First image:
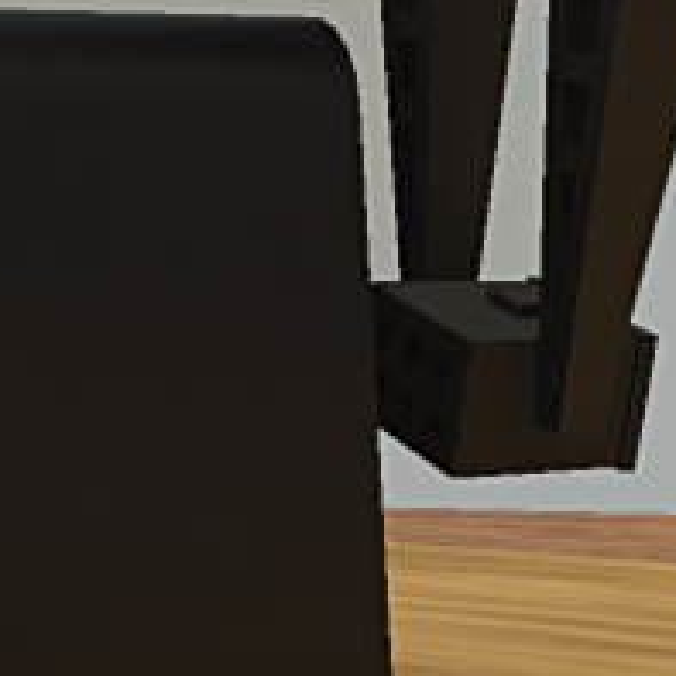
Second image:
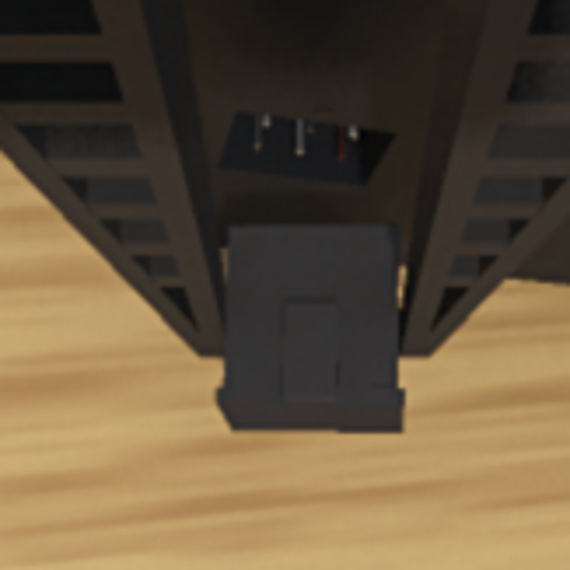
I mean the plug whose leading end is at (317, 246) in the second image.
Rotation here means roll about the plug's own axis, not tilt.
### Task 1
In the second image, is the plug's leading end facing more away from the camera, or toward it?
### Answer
Away
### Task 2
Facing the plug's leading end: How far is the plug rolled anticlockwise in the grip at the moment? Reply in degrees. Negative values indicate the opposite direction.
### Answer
-4
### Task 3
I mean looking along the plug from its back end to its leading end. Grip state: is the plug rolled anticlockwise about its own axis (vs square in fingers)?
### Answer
Yes
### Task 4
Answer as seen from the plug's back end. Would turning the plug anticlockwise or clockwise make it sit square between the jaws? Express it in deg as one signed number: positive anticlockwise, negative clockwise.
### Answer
-4
